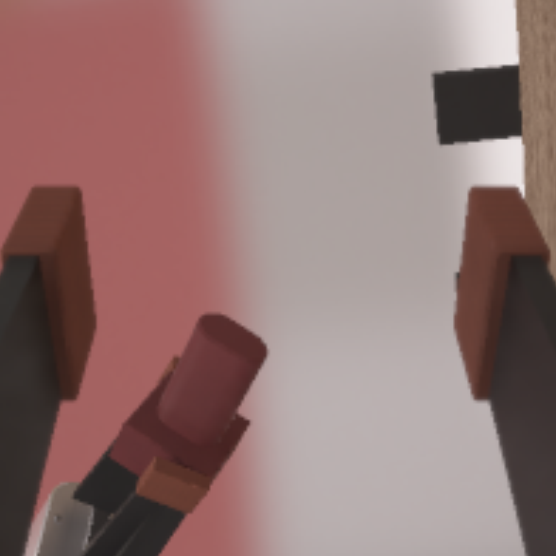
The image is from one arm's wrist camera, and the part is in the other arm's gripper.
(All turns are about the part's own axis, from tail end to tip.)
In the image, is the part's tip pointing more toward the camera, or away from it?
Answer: Toward

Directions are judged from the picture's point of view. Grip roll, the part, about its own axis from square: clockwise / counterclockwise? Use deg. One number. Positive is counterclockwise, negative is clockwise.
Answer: -21
